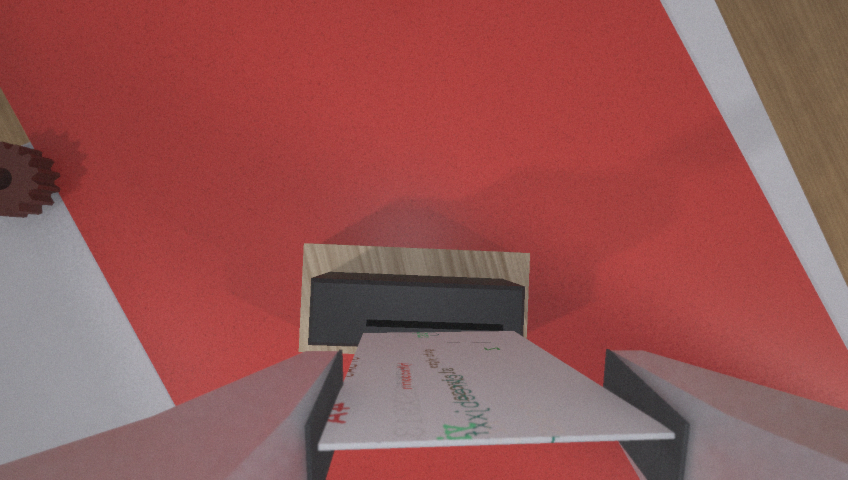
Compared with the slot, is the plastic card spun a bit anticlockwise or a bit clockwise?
anticlockwise
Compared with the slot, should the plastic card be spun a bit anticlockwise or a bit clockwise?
clockwise
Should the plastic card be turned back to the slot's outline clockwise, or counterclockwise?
clockwise
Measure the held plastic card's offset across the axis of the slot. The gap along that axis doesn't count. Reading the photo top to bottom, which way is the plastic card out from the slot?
Toward the top
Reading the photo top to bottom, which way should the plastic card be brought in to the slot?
Toward the bottom
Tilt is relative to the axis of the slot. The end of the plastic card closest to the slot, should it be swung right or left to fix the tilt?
It should be swung right.
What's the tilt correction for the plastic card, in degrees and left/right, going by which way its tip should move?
1.8° right
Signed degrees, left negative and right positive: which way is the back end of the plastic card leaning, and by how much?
+1.8°
